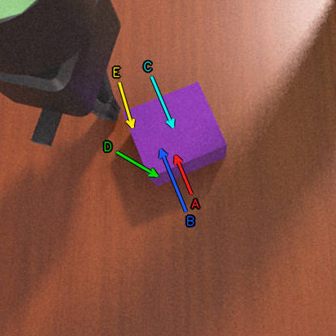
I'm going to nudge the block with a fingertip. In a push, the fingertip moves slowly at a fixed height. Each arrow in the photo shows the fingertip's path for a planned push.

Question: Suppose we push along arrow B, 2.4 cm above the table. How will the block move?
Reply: It slides, and turns clockwise by about 30° (seen from above).
